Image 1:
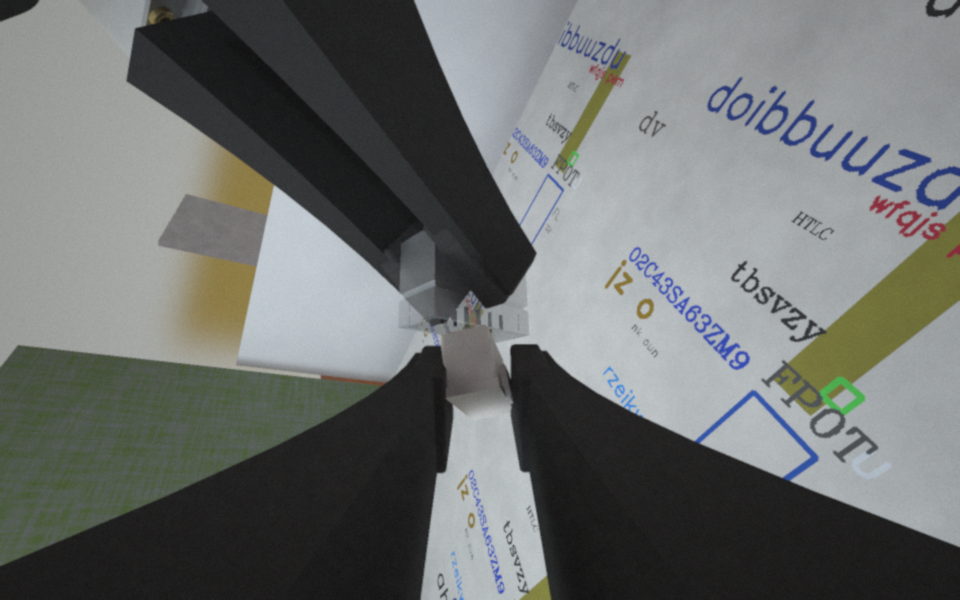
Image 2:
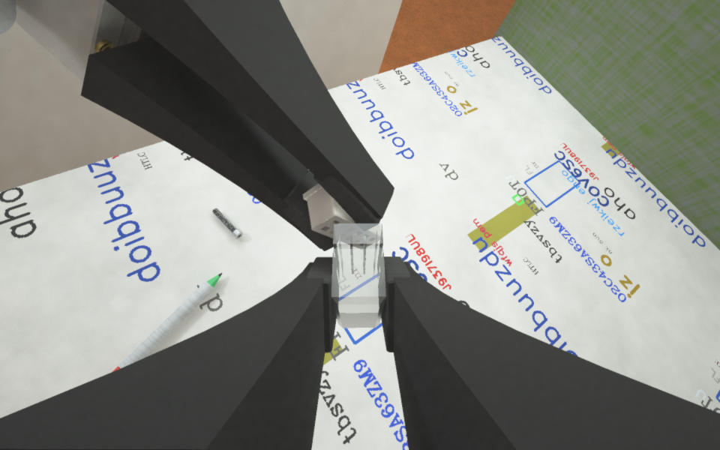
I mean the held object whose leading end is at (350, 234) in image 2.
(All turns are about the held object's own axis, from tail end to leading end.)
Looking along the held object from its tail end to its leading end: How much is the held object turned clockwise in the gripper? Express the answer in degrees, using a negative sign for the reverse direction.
-10
